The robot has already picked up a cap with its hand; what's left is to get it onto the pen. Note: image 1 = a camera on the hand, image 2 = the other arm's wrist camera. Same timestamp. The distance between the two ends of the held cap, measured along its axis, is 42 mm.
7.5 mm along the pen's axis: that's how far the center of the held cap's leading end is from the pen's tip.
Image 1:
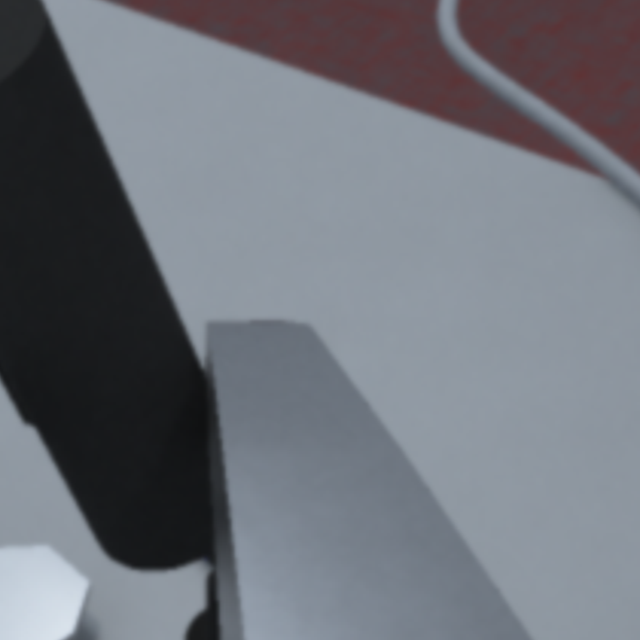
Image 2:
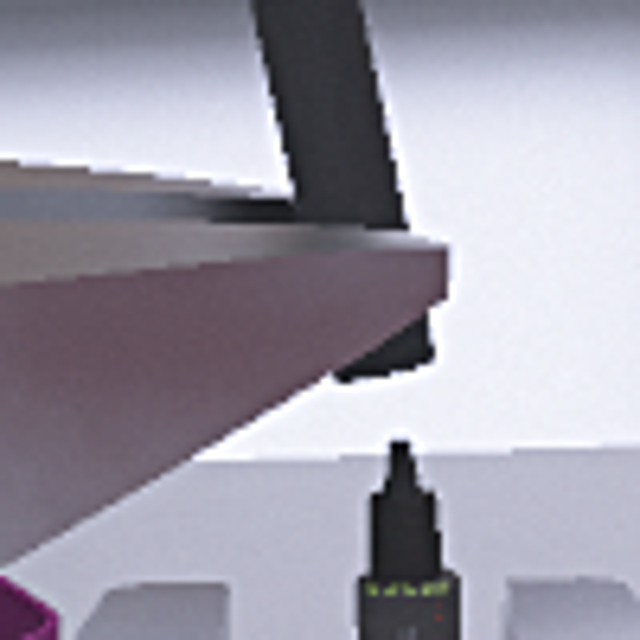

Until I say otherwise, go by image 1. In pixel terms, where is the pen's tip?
(222, 580)

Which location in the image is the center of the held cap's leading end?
(172, 506)

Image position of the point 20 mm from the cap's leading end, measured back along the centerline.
(77, 312)

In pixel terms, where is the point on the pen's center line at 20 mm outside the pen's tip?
(180, 375)

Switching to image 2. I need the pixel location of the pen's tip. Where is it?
(399, 440)

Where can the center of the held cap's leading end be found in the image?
(385, 370)

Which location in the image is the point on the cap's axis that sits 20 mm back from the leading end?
(346, 192)

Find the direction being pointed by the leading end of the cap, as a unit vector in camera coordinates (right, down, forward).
[0.21, 0.95, 0.22]

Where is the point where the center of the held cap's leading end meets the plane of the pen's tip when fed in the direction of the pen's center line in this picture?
(389, 436)

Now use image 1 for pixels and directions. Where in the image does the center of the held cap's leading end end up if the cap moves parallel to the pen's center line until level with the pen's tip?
(188, 578)

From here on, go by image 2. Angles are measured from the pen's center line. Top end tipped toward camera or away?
away

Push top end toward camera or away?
toward

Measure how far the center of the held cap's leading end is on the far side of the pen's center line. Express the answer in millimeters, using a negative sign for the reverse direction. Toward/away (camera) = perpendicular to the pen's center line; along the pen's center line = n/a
+2.3

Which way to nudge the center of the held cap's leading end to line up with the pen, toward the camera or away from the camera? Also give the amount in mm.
Toward, 2.3 mm

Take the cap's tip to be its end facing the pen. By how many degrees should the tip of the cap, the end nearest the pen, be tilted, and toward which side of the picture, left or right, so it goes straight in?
9° to the left
